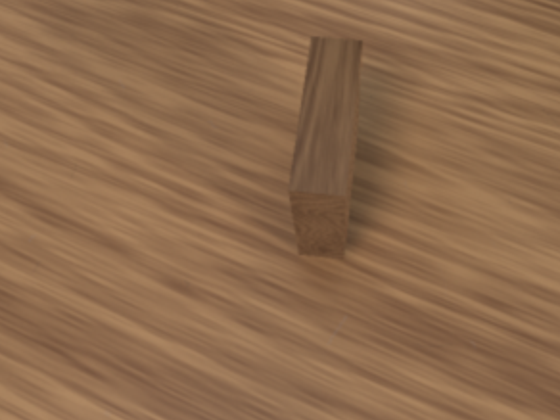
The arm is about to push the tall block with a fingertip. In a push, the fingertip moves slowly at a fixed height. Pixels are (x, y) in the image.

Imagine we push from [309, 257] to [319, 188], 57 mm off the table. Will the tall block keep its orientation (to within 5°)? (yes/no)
yes
